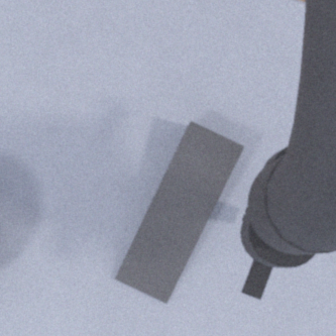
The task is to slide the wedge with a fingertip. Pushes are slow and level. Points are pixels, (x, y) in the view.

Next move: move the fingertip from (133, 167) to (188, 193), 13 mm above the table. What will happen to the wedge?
It slides along with almost no turn.
